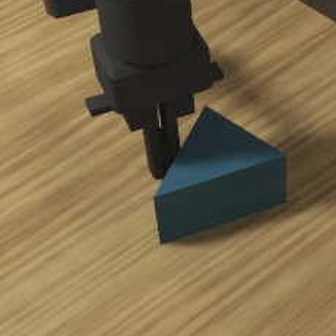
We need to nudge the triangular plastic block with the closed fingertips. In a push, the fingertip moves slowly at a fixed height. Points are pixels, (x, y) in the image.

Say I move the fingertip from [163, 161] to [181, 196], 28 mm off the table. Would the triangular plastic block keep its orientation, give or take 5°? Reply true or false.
false
